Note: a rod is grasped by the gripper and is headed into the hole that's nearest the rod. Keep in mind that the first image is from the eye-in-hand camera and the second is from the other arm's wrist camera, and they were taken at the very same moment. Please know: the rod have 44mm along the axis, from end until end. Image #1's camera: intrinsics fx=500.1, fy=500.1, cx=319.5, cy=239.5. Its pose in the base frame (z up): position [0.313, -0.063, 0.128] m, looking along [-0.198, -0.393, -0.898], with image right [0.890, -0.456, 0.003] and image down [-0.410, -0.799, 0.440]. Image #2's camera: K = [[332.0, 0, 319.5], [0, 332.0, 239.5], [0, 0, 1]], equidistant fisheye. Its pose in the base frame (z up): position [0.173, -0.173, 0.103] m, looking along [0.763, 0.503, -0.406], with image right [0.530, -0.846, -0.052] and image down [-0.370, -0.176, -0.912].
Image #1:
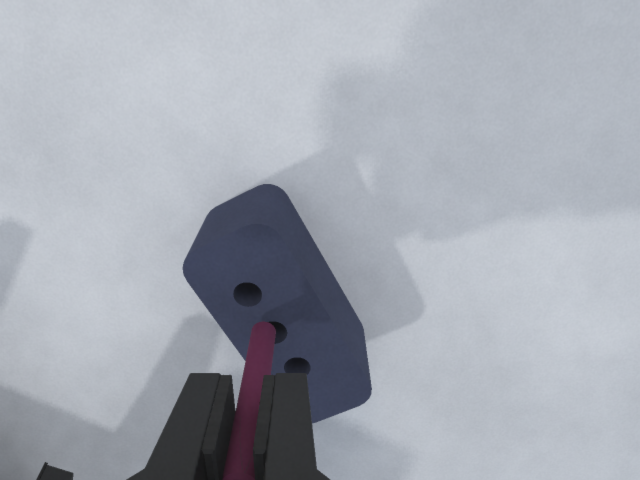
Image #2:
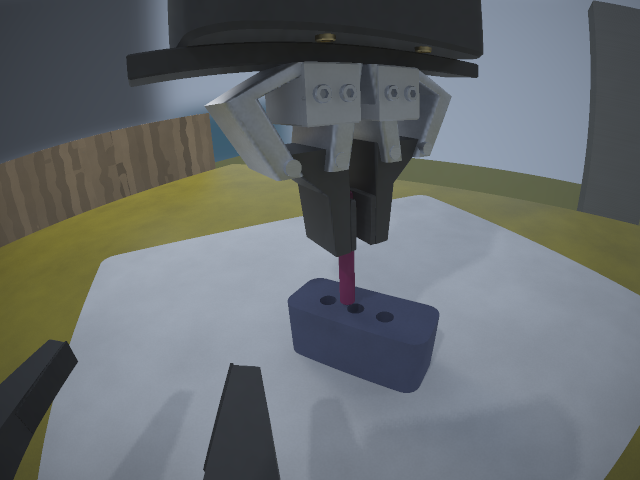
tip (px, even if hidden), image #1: [264, 330]
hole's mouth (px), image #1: [273, 332]
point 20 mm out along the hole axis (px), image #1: [265, 389]
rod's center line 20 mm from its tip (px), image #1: [254, 386]
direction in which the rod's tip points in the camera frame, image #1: [-0.01, -0.42, 0.91]
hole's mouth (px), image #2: [355, 308]
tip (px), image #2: [347, 302]
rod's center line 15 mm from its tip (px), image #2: [346, 268]
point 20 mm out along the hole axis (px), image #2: [355, 263]
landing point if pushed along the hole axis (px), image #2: [347, 307]
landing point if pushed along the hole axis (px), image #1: [264, 324]

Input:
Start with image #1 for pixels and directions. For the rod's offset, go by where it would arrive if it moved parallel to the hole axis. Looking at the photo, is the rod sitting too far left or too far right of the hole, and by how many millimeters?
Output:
Too far left, 2.4 mm

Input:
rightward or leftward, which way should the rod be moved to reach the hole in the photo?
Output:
rightward

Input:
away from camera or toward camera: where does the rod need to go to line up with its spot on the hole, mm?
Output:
away from camera, 2.2 mm

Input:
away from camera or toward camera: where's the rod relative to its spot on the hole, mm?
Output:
toward camera, 2.2 mm

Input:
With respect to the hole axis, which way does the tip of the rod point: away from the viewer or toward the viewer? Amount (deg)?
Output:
1.3° away
